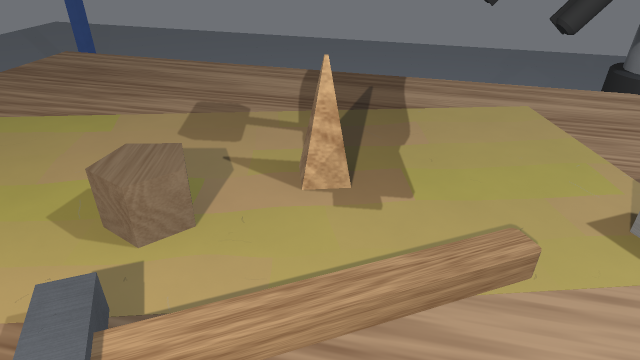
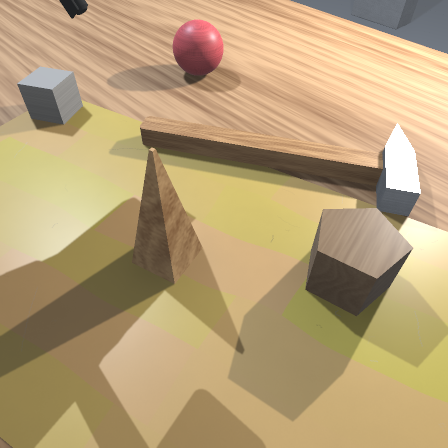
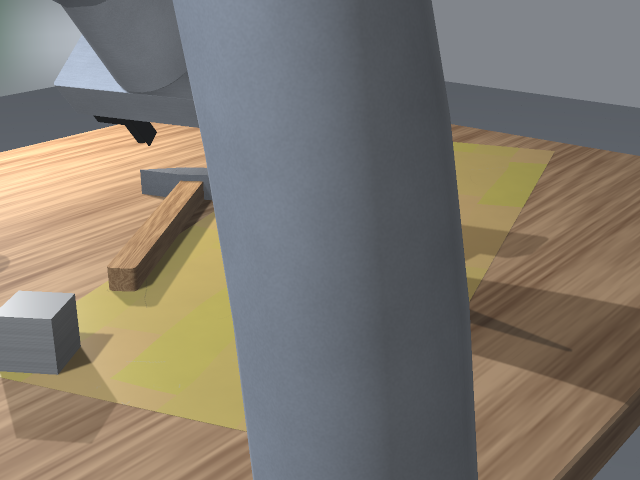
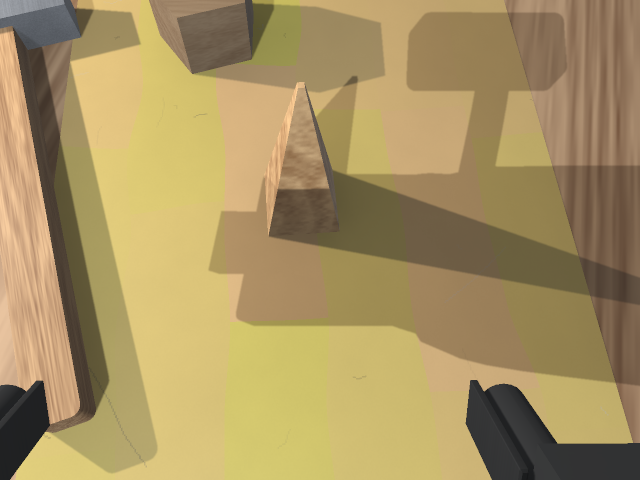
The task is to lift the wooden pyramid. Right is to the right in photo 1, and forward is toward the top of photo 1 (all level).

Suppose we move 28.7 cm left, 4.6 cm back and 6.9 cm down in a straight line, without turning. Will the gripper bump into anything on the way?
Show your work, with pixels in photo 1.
Path of the gripper's tip: (515, 11) to (46, 138)
Height above the table: 12.4 cm to 5.6 cm
Nothing is in the way.
Answer: No
